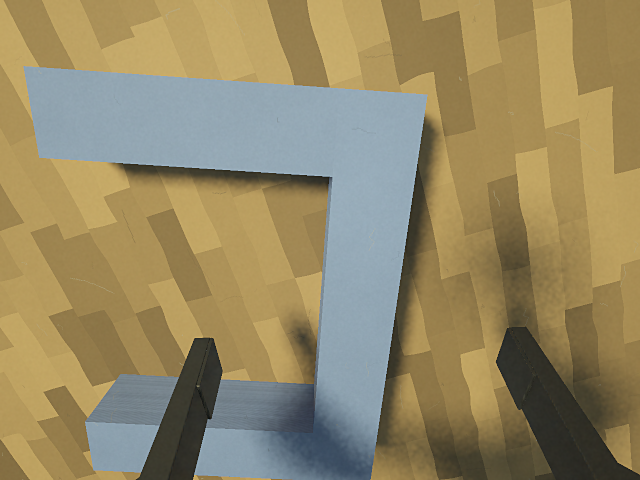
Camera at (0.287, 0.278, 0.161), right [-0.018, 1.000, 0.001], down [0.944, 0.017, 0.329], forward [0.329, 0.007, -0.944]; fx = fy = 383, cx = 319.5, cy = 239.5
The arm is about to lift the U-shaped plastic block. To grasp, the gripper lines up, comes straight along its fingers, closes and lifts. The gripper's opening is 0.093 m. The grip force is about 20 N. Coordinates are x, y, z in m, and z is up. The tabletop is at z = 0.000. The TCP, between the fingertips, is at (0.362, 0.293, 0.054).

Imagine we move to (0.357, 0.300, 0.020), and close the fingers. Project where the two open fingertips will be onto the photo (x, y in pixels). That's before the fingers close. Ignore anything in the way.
(256, 294) and (484, 286)

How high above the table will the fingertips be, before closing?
0.020 m

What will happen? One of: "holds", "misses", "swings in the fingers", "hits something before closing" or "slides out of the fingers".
holds
